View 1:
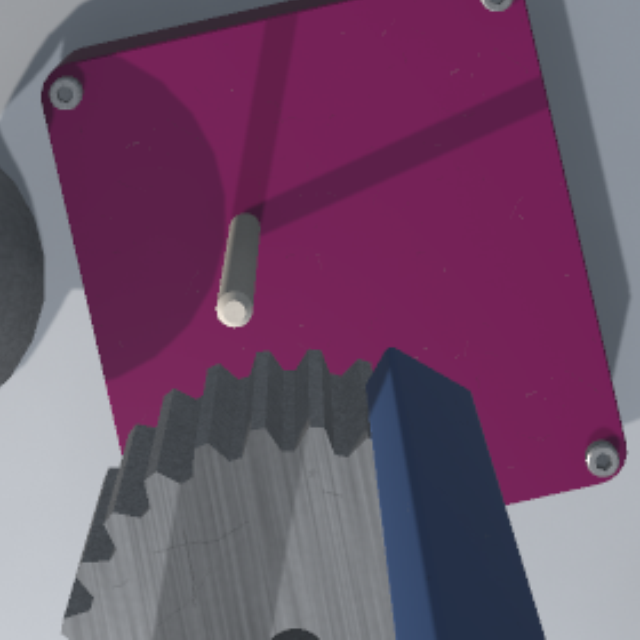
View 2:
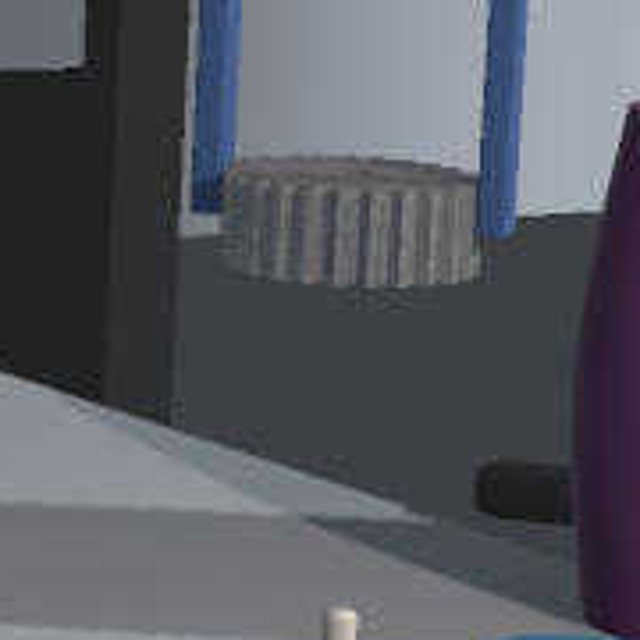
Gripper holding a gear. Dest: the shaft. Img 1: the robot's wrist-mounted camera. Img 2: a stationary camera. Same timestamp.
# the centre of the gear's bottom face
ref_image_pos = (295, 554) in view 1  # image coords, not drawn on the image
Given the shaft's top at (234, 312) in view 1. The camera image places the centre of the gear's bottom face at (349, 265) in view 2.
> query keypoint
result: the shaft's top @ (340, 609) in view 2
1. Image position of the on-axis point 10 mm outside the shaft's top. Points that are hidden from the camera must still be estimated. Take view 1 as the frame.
(230, 339)

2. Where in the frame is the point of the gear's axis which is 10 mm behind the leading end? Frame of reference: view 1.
(295, 616)

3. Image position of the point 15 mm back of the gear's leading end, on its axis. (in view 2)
(353, 181)

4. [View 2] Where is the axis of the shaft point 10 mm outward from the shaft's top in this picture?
(343, 554)

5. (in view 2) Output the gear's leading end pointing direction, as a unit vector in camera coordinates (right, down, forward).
[-0.06, 0.98, 0.17]

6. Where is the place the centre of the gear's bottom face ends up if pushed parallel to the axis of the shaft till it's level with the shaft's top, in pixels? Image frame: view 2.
(331, 595)

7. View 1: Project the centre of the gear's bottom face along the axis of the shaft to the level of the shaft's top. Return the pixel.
(296, 321)

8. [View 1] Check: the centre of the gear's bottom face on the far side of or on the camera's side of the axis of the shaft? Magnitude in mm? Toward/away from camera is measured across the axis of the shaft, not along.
far side, 1 mm

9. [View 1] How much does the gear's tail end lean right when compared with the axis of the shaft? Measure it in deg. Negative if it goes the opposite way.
0

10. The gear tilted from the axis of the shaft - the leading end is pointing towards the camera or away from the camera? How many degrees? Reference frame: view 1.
0°

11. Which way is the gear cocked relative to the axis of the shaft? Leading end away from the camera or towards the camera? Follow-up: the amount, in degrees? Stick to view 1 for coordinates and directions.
0°

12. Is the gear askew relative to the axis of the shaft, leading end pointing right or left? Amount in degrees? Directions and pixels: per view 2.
0°

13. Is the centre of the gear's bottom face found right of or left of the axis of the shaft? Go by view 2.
left

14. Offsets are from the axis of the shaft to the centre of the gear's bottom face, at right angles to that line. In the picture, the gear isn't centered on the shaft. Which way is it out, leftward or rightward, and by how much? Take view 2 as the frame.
Leftward, 2 mm
